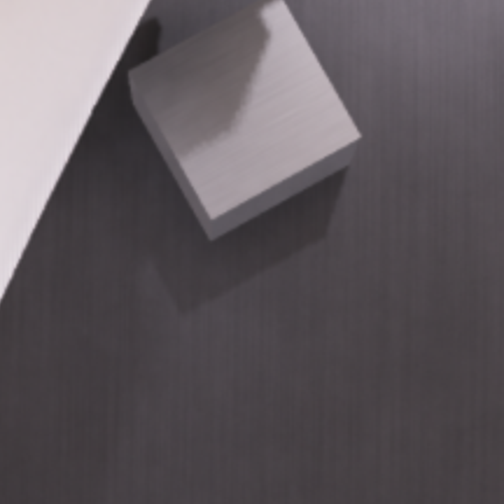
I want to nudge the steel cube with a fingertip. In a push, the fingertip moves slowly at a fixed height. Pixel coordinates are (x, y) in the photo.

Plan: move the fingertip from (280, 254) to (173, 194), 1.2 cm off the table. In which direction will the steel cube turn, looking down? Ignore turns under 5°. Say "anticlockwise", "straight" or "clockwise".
clockwise
